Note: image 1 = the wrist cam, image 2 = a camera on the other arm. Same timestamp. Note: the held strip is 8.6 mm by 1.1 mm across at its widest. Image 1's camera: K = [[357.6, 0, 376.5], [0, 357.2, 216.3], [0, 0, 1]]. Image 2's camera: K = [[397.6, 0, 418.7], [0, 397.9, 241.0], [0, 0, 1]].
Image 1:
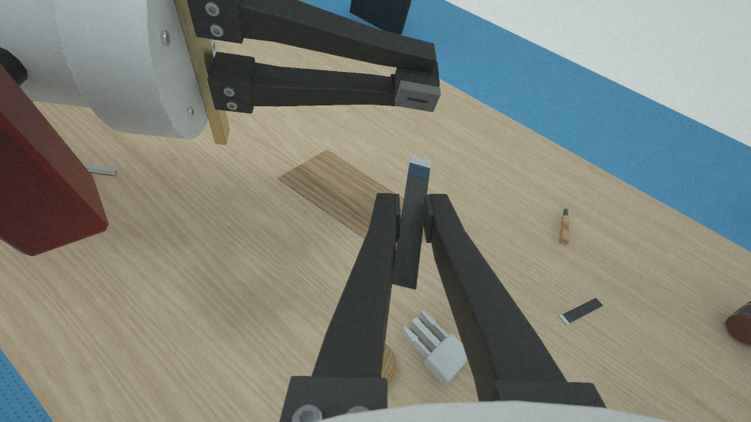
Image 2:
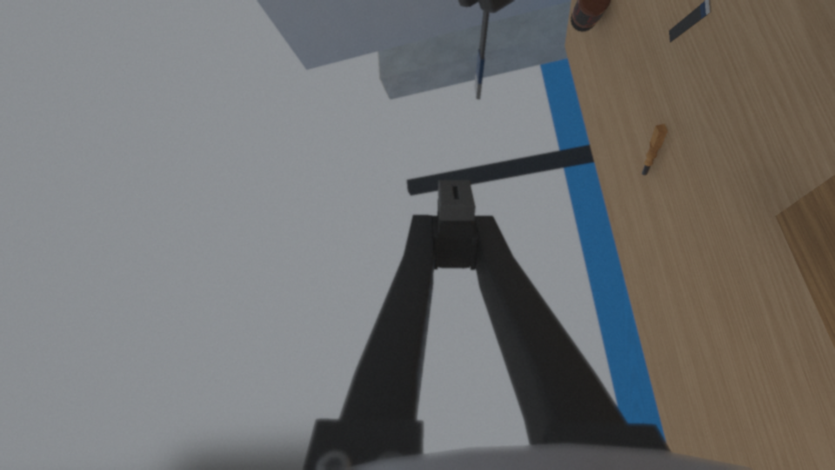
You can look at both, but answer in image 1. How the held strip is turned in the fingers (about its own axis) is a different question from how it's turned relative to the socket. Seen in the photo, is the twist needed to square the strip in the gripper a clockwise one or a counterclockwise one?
It's a counterclockwise twist.
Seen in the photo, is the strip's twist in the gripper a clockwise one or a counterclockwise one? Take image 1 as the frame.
It's a clockwise twist.
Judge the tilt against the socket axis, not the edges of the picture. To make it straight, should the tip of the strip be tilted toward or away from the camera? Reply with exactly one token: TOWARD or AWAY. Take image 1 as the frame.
TOWARD
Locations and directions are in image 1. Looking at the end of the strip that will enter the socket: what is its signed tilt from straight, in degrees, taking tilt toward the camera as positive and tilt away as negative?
-2°
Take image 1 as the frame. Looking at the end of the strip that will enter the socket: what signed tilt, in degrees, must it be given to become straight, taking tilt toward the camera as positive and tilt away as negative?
2°
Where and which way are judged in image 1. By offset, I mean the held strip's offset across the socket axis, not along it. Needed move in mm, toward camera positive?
4 mm
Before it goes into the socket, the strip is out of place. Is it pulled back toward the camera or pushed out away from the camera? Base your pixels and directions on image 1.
Pushed out
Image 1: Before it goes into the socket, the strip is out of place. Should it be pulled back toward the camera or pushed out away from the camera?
Pulled back
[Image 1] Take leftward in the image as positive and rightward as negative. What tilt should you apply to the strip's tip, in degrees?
8°
